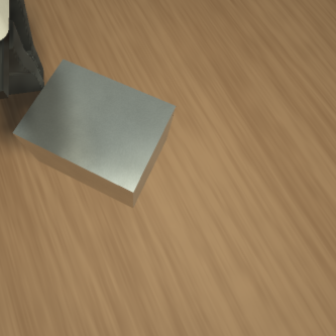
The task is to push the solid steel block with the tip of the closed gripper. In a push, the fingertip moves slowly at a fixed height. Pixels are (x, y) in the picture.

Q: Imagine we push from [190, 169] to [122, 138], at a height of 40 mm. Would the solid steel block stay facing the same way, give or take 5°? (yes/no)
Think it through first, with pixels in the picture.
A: In the picture, it goes mostly left.
The center of mass is at [99, 136]. Projected to the push's height, it's at [96, 126].
The push's line passes through the center of mass.
Pushing left, through the center of mass, slides it with almost no turn.
Answer: yes
